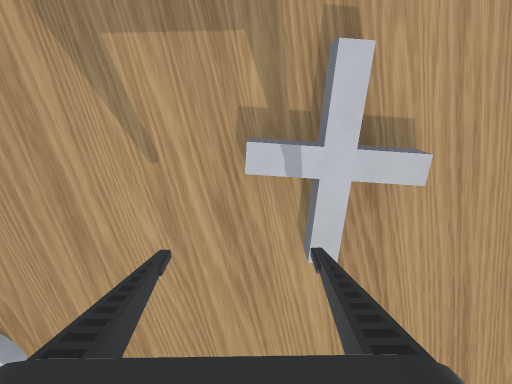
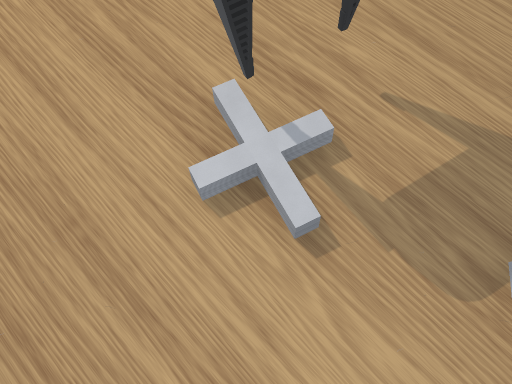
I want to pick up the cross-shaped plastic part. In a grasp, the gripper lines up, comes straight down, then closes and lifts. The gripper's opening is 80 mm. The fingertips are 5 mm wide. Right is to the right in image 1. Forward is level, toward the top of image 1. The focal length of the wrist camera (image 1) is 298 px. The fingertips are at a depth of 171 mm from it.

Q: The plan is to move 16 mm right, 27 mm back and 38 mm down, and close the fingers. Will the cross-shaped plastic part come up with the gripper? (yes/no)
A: no
